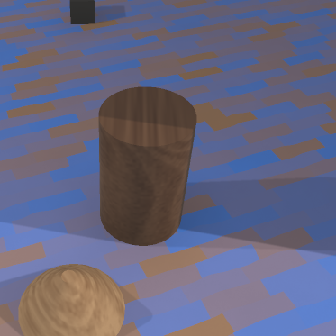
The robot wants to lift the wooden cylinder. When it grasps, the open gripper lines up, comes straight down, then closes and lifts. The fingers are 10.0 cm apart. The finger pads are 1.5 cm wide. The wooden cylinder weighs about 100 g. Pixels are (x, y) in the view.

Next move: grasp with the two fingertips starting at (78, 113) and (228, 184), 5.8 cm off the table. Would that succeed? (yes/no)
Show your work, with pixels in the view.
Way in: clear.
The fingers overlap it by 2.1 cm from their tips.
Width at the pads: 5.1 cm
Once gripped, the pads press on it head-on.
Weight: about 100 g
Center of mass: (143, 168), 0.0 cm horizontally from the middle of where it's gripped
The pads can hold that.
Answer: yes
